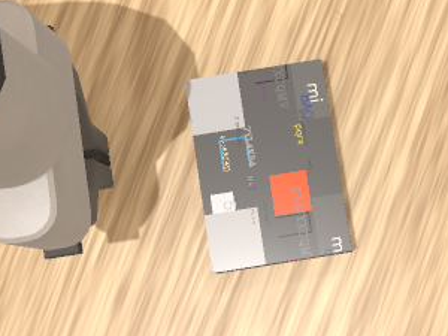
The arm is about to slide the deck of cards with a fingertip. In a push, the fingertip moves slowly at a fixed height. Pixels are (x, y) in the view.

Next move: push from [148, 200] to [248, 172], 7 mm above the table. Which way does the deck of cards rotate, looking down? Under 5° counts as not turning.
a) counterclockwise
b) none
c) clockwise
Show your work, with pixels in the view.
In the view, it goes mostly right.
The center of mass is at [269, 166].
The push's line passes through the center of mass.
Pushing right, through the center of mass, slides it with almost no turn.
Answer: b
